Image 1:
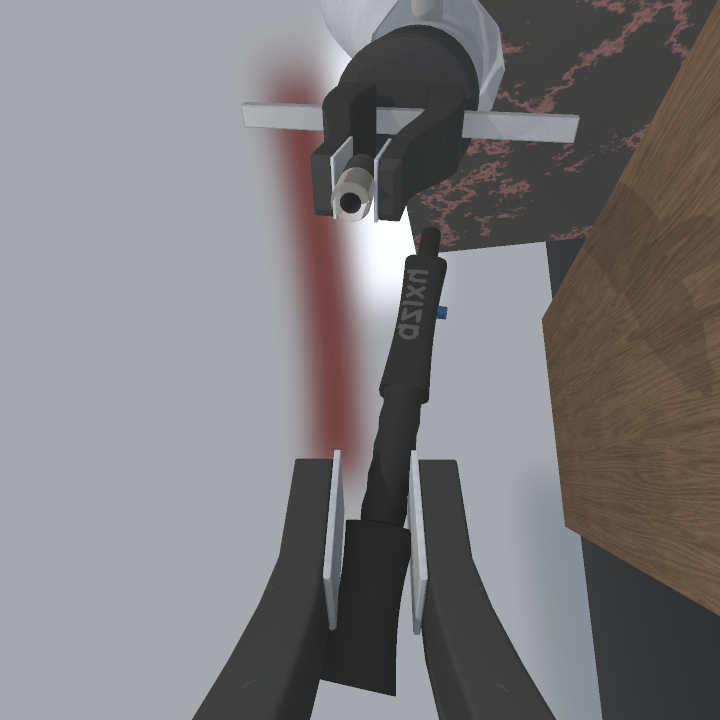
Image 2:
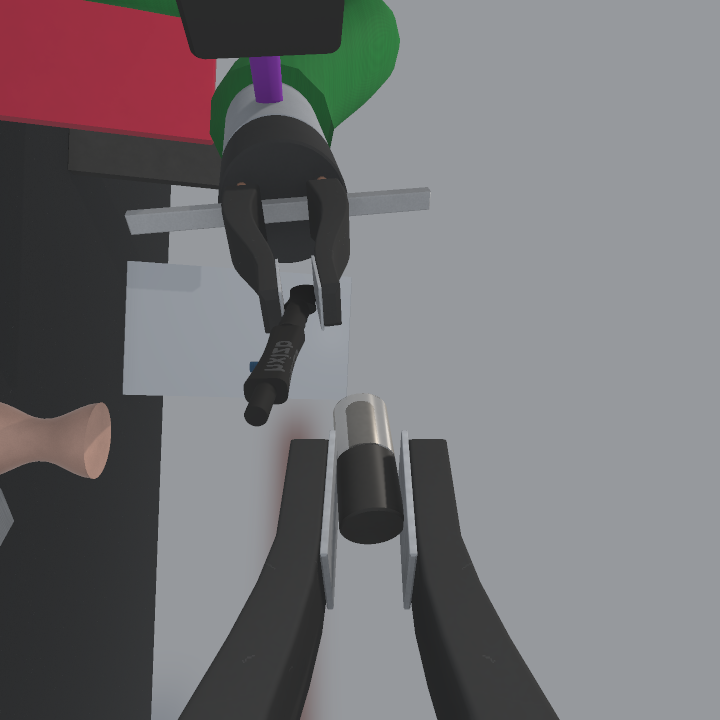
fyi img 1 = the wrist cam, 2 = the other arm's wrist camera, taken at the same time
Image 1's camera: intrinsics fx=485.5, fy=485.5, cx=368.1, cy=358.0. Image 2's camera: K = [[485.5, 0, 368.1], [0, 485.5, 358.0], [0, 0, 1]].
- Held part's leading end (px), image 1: (431, 234)
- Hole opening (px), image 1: (350, 203)
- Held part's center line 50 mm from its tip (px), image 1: (400, 416)
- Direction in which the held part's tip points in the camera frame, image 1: [0.19, -0.82, 0.54]
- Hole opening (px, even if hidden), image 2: (359, 410)
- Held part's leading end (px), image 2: (255, 416)
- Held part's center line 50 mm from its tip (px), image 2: (290, 330)
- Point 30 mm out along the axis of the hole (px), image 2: (349, 316)
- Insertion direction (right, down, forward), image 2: [0.09, 0.65, -0.75]
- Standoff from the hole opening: 0.50 cm
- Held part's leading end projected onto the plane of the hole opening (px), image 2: (253, 436)
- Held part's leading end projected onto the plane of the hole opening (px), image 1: (431, 225)
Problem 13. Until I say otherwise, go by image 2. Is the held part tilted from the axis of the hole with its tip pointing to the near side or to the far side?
Near side
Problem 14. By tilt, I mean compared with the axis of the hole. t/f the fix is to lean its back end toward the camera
true
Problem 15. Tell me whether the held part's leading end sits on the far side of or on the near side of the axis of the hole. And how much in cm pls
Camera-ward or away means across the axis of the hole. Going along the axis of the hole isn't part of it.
Far side, 0.67 cm
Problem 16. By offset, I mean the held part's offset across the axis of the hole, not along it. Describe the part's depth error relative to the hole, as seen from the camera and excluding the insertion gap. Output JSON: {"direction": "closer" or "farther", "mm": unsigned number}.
{"direction": "farther", "mm": 6.7}
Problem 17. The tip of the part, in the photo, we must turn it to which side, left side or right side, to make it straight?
right
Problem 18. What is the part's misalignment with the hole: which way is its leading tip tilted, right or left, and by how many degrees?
Left, 6 degrees
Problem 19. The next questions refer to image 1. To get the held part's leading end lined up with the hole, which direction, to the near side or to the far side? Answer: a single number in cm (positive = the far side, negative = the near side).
-0.14
